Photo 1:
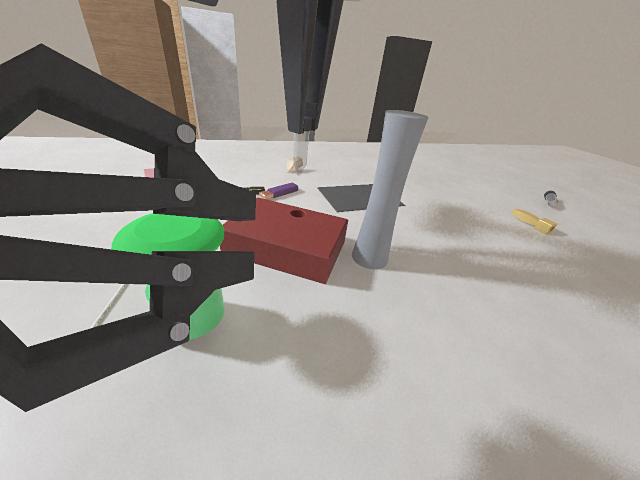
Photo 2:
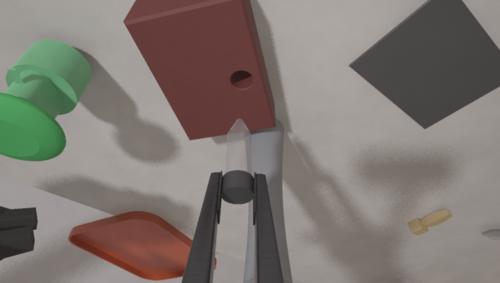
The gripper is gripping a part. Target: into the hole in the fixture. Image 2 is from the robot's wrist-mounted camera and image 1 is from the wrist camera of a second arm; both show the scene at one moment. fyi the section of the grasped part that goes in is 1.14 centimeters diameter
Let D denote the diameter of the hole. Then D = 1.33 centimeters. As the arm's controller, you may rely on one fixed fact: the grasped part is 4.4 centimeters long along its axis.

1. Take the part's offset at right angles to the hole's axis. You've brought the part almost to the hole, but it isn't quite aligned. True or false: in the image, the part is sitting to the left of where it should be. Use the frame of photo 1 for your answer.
True
